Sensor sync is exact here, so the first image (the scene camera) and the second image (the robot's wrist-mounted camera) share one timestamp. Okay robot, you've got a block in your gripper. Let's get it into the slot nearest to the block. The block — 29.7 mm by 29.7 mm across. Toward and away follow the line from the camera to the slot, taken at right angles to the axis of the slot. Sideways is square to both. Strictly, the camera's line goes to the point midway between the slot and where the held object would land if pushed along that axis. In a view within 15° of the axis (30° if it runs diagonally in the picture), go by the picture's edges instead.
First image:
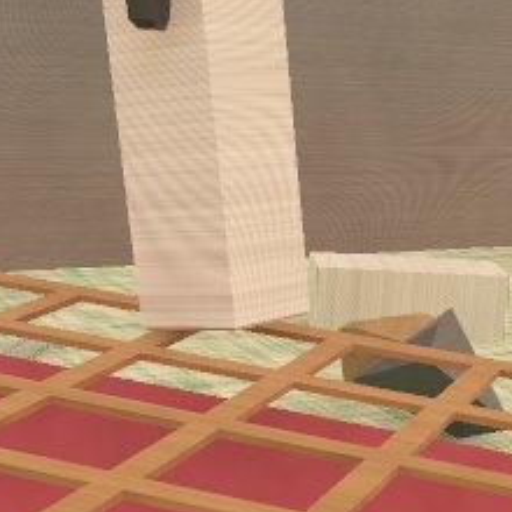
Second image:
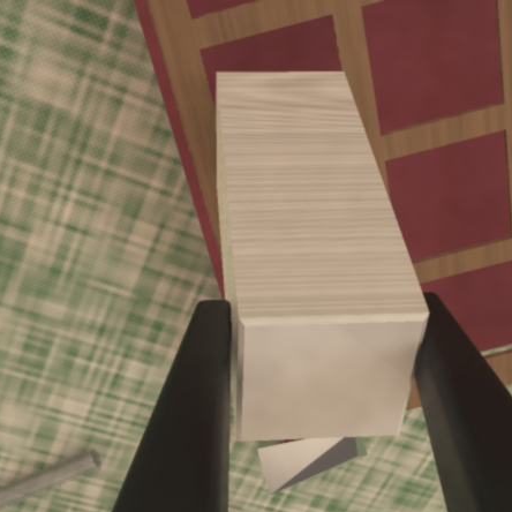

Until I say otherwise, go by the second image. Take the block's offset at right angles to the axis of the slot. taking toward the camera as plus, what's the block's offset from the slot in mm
-5.1 mm
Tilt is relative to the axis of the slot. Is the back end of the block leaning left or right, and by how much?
Left, 6°
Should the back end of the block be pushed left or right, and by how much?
Right, 6°
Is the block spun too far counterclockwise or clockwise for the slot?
Clockwise
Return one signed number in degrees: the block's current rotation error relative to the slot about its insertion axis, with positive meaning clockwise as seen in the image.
14
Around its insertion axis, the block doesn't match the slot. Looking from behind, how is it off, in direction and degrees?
Clockwise by 14°
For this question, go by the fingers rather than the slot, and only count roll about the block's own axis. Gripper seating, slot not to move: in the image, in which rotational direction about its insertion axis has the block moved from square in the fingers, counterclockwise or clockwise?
Clockwise
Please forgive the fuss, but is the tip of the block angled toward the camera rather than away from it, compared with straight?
Yes
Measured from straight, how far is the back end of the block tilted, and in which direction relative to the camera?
10°, away from the camera
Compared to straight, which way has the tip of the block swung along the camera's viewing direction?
Toward the camera
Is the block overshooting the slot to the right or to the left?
left
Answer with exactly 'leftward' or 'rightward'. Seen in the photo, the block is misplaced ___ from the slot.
leftward
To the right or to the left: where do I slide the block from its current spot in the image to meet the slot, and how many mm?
To the right, 3.6 mm
